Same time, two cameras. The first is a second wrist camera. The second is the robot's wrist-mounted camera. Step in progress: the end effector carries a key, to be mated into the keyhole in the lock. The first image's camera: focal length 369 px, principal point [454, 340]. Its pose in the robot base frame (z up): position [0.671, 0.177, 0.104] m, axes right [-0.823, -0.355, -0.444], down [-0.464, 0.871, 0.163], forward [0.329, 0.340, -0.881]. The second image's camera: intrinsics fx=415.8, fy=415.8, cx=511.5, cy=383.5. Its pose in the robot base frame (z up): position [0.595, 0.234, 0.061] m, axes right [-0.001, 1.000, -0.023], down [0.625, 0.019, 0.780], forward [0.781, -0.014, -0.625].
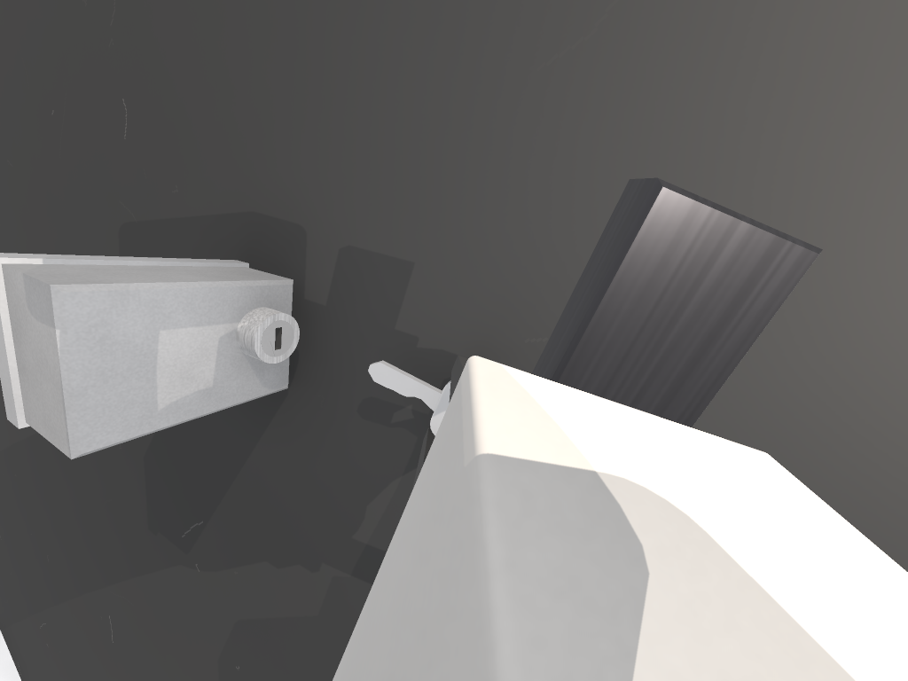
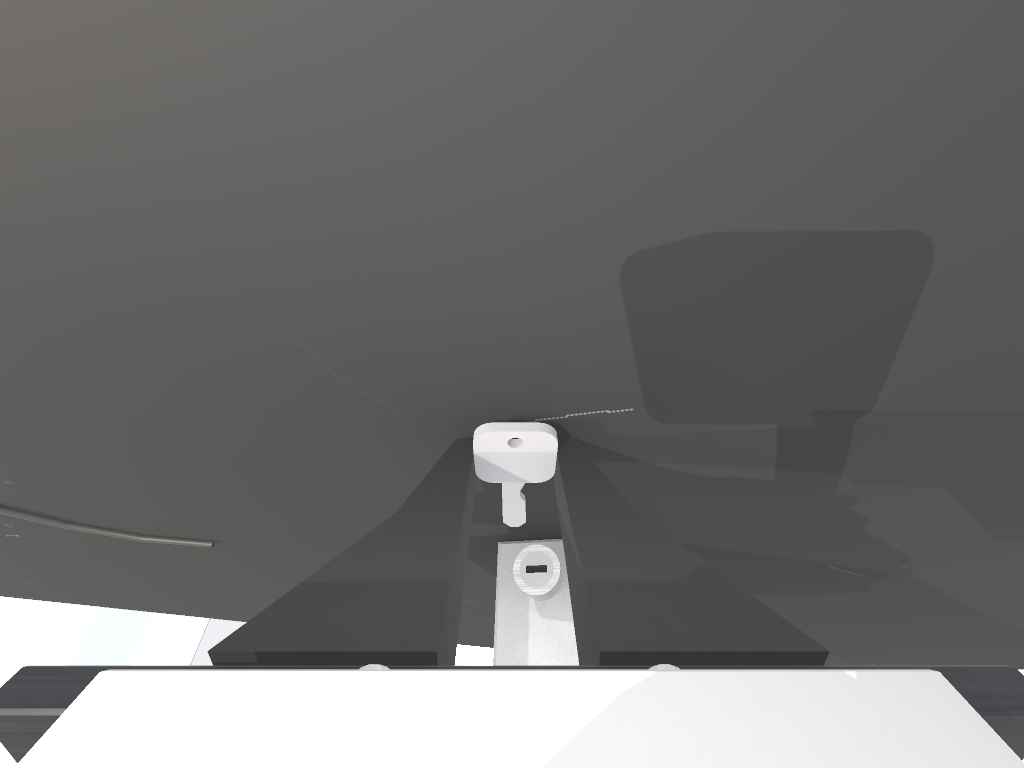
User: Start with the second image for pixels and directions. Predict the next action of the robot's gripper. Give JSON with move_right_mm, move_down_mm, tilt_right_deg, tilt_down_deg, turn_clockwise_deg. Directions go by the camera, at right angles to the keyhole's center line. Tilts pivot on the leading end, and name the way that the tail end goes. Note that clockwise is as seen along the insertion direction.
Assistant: {"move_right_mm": -0.1, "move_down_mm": 3.6, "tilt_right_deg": -13, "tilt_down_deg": 9, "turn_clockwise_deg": 2}
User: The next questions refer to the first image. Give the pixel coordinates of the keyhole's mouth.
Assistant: [278, 338]
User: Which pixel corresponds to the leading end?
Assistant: [370, 367]
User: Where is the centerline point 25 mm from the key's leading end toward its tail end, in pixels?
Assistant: [438, 402]
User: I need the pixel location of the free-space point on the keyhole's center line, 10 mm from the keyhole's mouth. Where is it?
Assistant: [298, 346]
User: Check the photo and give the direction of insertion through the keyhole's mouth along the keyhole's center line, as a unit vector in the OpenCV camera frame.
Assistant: [-0.88, -0.25, 0.40]
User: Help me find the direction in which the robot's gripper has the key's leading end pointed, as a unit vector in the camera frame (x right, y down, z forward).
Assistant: [-0.89, -0.43, 0.18]
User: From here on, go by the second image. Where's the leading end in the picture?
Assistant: [514, 524]
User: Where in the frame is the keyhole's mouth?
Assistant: [536, 569]
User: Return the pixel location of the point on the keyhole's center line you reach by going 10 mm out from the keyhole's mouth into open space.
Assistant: [531, 561]
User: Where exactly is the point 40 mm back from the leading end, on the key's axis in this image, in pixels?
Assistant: [515, 444]
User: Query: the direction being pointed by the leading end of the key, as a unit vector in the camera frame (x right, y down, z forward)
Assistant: [0.00, 0.74, 0.67]
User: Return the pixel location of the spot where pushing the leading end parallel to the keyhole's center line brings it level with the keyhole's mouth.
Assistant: [536, 559]
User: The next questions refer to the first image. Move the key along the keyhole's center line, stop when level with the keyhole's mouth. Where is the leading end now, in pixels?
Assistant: [286, 337]
